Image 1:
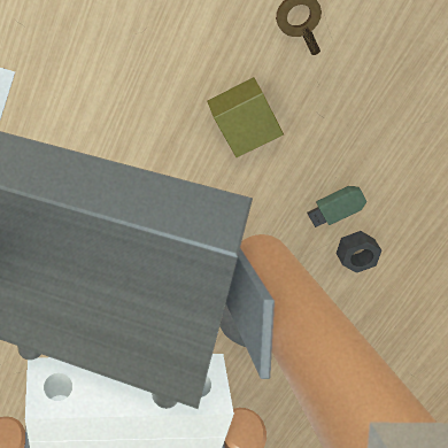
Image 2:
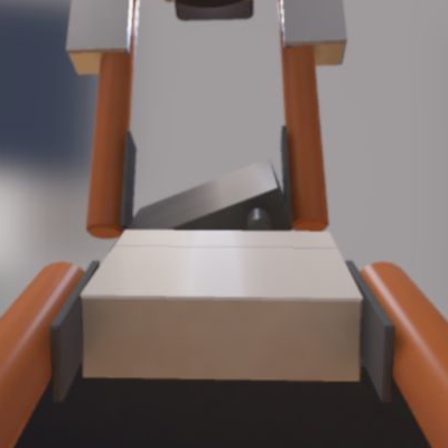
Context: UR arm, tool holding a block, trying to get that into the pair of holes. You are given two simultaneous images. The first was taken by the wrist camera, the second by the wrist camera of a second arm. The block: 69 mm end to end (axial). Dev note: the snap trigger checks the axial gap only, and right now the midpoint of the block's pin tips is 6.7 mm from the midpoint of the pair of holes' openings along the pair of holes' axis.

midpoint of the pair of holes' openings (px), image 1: [127, 385]
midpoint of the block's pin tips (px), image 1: [96, 372]
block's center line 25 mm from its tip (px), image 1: [96, 318]
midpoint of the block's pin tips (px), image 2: [197, 254]
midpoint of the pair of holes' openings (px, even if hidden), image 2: [226, 261]
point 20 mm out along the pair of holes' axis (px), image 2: [228, 239]
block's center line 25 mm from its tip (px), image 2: [203, 229]
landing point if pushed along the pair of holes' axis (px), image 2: [195, 262]
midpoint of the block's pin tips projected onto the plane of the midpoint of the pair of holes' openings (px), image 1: [96, 384]
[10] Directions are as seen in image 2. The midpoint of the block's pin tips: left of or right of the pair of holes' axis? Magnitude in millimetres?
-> 7.7 mm left
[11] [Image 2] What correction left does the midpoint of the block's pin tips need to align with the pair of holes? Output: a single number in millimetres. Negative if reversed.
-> -7.7
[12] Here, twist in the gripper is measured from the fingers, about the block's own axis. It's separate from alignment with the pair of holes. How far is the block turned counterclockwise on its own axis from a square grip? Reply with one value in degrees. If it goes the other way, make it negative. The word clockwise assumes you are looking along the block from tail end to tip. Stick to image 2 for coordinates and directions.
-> -20
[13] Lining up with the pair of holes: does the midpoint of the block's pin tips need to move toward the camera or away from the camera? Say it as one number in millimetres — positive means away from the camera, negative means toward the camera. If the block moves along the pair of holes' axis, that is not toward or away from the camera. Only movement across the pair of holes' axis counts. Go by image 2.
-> -1.5
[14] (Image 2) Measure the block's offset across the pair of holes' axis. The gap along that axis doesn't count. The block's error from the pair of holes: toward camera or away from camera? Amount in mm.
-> Away from camera, 1.5 mm.
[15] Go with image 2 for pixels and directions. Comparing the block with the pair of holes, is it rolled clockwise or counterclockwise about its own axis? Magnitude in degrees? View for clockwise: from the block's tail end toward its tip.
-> 22° clockwise
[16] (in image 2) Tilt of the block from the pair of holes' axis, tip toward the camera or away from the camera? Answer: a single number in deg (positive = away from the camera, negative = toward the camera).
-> 0
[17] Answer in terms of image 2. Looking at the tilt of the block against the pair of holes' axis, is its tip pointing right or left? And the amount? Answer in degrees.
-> 0°
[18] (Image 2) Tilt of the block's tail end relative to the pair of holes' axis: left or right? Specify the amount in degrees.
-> 0°
